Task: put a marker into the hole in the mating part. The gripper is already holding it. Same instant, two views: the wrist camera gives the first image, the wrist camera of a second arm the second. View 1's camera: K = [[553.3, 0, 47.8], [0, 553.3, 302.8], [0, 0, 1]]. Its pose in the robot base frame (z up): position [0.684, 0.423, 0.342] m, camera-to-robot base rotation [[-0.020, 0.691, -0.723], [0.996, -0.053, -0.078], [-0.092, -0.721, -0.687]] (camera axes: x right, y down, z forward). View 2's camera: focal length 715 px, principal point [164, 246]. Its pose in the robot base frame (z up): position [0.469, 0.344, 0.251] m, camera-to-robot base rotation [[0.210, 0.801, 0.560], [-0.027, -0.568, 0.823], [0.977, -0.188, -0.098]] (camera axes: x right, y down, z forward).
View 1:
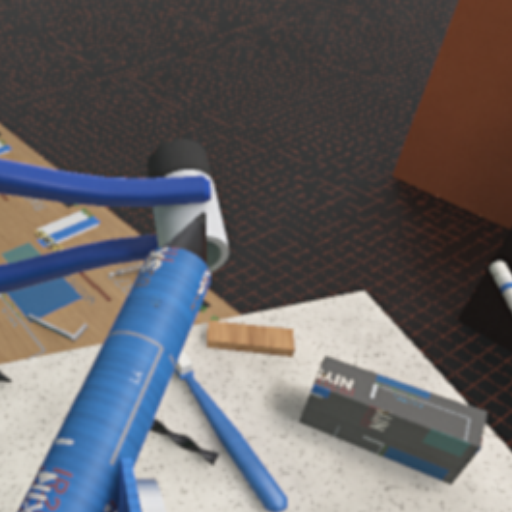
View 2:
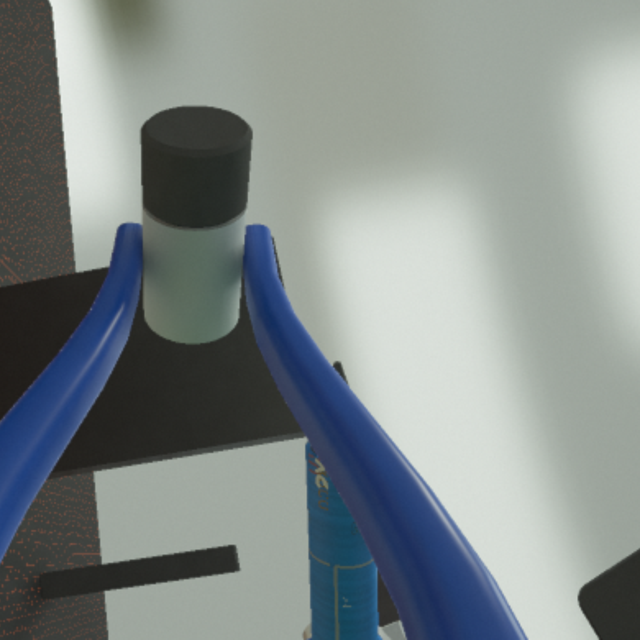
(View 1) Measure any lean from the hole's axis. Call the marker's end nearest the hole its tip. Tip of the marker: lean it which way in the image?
Left
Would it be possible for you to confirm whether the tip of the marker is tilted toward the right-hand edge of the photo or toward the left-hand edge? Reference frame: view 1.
It is tilted toward the right-hand edge.
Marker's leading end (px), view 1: [203, 214]
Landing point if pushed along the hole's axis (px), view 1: [196, 179]
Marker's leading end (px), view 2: [337, 362]
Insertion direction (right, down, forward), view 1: [0.00, -0.83, 0.56]
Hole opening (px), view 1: [194, 257]
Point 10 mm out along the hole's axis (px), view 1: [200, 285]
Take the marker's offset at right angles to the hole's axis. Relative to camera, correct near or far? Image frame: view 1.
Far
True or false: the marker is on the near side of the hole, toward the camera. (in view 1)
True
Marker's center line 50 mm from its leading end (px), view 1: [121, 394]
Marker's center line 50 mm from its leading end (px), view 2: [343, 585]
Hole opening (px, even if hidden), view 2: [191, 311]
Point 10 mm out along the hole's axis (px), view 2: [190, 348]
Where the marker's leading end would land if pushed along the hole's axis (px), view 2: [345, 319]
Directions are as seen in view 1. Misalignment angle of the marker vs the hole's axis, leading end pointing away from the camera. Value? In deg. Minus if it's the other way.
+9.9
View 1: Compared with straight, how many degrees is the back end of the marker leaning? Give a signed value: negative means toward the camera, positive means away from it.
-9.9°
